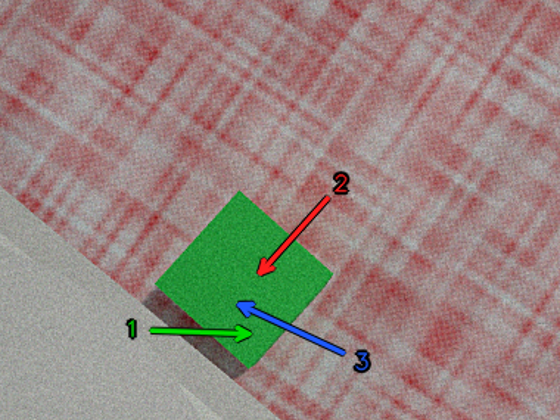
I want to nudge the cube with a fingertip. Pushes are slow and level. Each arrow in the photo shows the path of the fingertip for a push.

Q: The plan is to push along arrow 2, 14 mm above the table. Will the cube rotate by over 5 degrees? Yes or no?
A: No
